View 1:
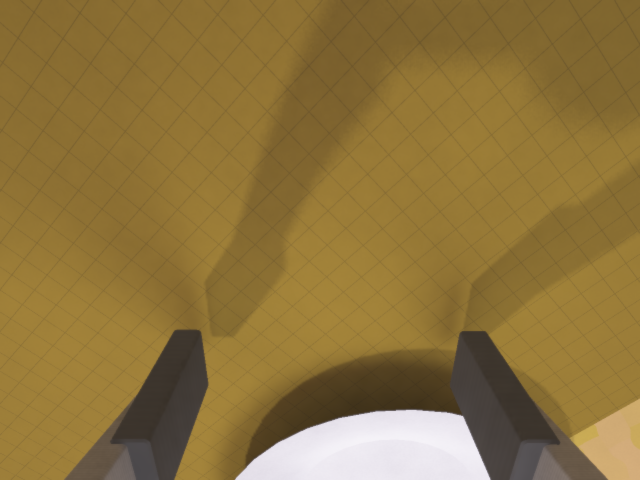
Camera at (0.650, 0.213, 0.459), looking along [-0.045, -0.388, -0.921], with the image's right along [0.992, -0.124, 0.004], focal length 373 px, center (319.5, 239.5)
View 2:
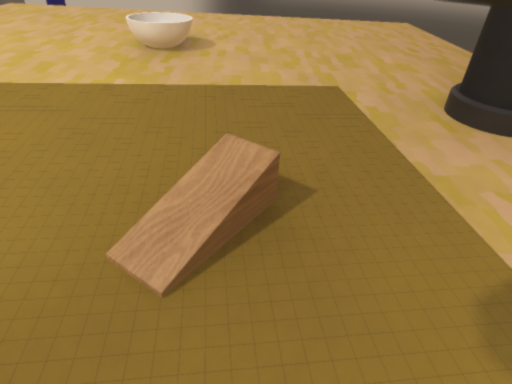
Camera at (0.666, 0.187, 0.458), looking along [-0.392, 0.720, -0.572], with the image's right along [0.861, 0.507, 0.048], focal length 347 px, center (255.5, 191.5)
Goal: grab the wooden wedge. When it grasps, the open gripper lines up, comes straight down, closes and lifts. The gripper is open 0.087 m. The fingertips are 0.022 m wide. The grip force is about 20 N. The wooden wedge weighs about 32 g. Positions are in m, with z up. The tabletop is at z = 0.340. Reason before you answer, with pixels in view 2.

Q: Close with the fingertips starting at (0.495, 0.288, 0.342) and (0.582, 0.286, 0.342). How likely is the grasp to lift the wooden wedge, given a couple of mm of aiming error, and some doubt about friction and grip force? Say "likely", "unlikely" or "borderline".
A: Open fingertips: (86, 177) and (201, 234)
Their height above the table: 0.002 m
Way in: a finger hits the wooden wedge at (228, 200).
Answer: unlikely
